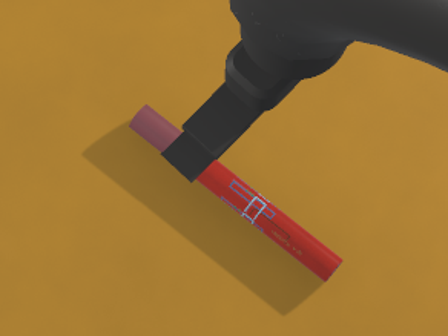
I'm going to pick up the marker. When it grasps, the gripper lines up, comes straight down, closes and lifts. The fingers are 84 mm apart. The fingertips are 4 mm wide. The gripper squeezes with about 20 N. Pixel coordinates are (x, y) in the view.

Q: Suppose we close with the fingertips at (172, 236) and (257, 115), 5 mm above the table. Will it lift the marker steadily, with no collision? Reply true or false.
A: true
